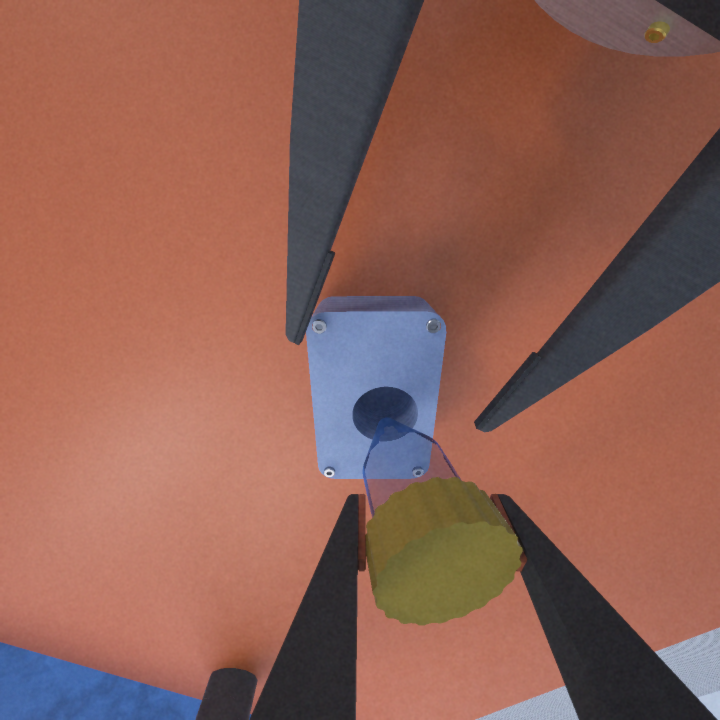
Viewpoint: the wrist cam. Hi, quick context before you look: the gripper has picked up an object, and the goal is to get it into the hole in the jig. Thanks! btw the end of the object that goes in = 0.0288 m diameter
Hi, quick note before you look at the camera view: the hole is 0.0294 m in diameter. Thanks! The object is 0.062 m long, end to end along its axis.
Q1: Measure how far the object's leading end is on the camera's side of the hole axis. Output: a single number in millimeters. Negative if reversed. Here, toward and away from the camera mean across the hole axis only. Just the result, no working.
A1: 0
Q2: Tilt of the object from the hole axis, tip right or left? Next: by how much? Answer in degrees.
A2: 9° left
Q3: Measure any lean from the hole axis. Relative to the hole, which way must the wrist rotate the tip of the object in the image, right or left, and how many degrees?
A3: Right, 9 degrees
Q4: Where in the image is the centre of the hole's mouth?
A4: (385, 415)
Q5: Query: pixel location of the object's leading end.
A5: (386, 424)
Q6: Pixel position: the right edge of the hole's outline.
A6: (417, 411)
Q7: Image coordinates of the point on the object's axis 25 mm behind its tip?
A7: (402, 465)
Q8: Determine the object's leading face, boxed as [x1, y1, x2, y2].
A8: [377, 417, 394, 431]
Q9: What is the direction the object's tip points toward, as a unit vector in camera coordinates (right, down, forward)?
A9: [-0.16, -0.38, 0.91]
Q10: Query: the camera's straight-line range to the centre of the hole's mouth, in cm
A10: 13.1 cm
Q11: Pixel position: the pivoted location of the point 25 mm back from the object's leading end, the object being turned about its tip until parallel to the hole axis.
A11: (391, 468)
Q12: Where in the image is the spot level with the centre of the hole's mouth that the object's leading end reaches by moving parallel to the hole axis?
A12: (384, 415)
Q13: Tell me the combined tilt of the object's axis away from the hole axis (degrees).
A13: 9
